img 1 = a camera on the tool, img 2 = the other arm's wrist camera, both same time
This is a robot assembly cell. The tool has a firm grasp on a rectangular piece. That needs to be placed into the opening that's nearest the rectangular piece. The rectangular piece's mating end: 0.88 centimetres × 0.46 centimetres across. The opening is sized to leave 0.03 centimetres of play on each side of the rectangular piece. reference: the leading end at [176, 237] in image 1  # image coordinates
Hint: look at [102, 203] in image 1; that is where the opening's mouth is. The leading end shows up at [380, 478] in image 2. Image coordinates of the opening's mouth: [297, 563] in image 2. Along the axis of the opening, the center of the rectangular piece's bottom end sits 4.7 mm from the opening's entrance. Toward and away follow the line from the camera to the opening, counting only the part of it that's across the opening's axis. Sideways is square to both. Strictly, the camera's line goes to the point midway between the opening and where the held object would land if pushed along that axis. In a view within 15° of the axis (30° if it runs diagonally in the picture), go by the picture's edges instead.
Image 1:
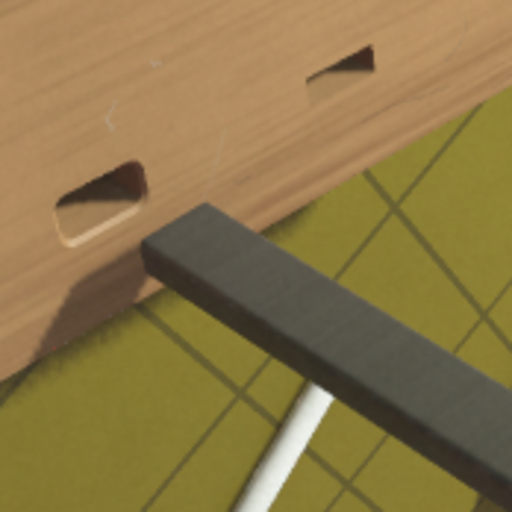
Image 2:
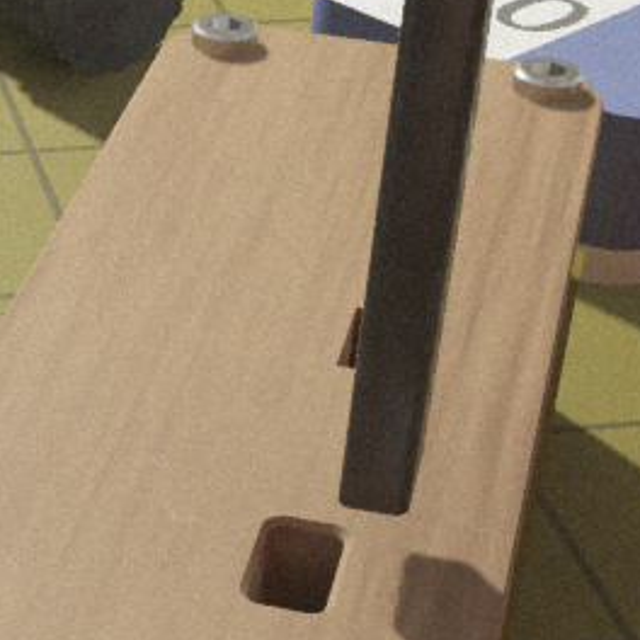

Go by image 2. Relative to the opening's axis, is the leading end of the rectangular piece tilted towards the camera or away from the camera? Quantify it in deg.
2° towards
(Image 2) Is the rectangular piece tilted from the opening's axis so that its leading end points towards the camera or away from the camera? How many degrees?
2° towards
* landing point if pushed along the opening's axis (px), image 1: [147, 216]
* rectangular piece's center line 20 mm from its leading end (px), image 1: [312, 324]
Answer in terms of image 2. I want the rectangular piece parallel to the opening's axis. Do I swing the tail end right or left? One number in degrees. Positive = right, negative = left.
1
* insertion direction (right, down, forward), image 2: [-0.02, 0.78, 0.63]
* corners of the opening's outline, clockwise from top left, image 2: [271, 517], [348, 531], [323, 612], [243, 596]
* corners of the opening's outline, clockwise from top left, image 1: [55, 203], [137, 160], [146, 203], [66, 246]
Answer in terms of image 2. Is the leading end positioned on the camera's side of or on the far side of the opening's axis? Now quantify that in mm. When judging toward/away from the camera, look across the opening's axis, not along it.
4 mm to the far side
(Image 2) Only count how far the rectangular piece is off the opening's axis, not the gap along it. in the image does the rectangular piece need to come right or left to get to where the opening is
left
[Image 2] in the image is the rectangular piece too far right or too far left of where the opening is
too far right
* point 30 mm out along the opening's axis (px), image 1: [303, 344]
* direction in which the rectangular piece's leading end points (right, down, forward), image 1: [-0.76, -0.44, 0.47]
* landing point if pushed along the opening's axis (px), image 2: [371, 537]
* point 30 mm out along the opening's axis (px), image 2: [353, 140]
